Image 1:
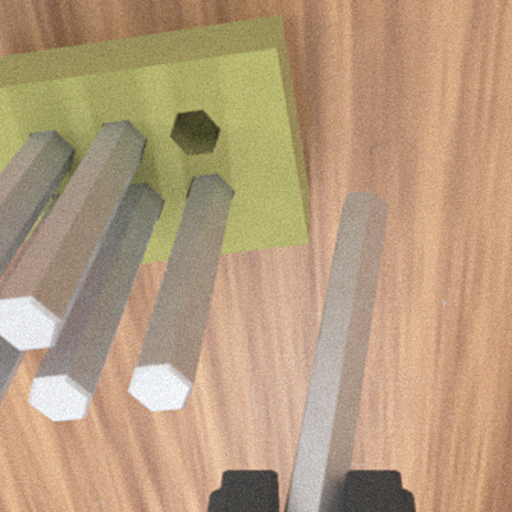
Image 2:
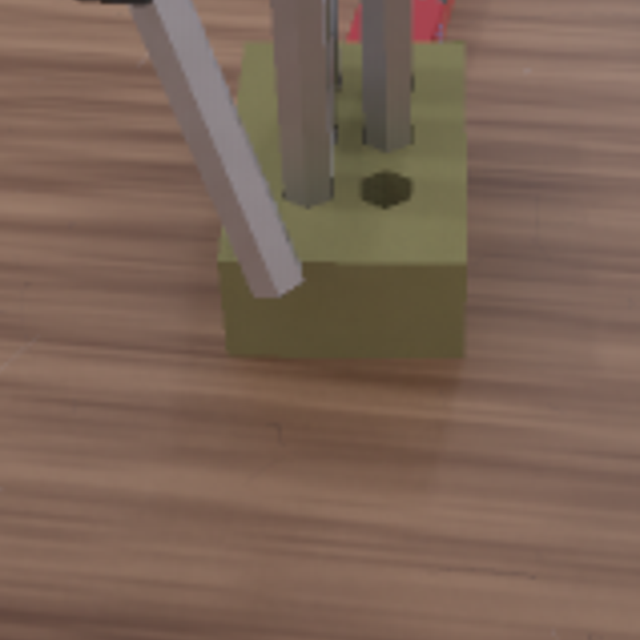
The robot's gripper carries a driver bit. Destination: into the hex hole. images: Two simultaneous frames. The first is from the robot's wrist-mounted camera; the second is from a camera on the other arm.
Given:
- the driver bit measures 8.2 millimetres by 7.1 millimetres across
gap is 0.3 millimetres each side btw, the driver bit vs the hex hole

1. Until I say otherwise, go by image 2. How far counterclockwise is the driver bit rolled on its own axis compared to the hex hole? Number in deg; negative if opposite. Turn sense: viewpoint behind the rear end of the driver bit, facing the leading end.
9
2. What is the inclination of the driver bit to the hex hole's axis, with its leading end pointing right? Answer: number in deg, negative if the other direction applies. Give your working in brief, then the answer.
Leading end at (279, 284)
30 mm back along its center line: (199, 95)
If it were straight, that would be at (266, 113)
The difference has a component of 68.9 px left
At about 7.88 px/mm, that's 68.9 / 7.88 = 8.7 mm
Its rear end leans asin(8.7 / 30) = 17° that way, so its leading end points right
Final answer: 17
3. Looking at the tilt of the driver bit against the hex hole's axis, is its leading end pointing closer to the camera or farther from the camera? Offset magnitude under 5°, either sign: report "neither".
closer
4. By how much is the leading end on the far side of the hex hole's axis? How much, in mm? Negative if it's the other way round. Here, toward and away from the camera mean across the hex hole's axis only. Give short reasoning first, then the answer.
Image 2: leading end at (279, 284), hex hole at (385, 189)
Image 1: leading end at (365, 204), hex hole at (195, 133)
Let g be the gap along the axis, d the offset away from image 2's camera, and s the offset to the right in image 2
s ≈ -15.7 mm
In image 2 it looks -12.6 mm out along the axis: 0.75 g + 0.66 d + 0.02 s = -12.6
In image 1 it looks 30.0 mm across the axis (right is positive): -0.82 d - 0.57 s = 30.0
Solving: g = 6.2 mm, d = -25.7 mm
Final answer: -25.7
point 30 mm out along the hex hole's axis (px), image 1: (165, 220)
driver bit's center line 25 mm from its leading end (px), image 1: (344, 328)
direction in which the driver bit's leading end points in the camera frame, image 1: [0.16, -0.81, 0.56]
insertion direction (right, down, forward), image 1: [0.01, -0.59, 0.81]
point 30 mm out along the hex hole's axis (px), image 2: (382, 24)
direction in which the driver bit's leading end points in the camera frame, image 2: [0.33, 0.80, 0.50]
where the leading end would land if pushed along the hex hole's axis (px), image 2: (281, 317)
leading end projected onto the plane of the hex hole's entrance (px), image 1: (363, 187)
